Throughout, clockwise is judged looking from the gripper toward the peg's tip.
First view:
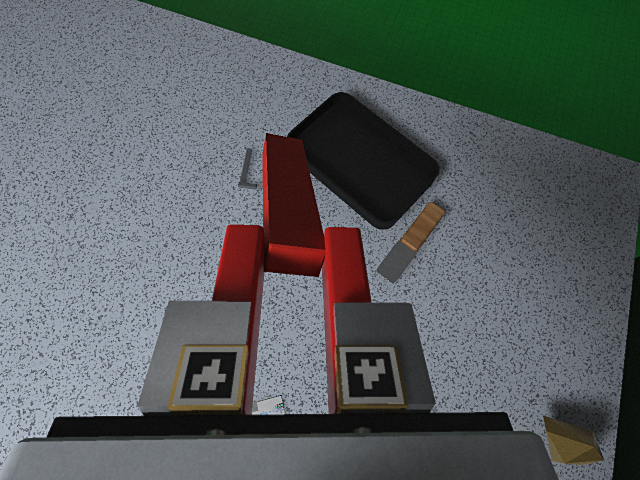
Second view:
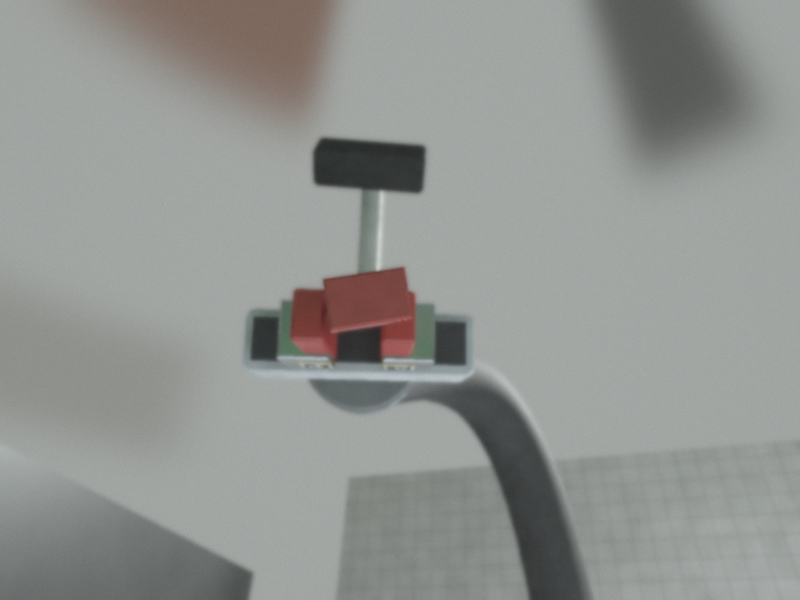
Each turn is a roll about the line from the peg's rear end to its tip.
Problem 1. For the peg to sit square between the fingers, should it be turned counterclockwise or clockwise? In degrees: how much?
11° counterclockwise
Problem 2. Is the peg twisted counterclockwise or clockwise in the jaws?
Clockwise
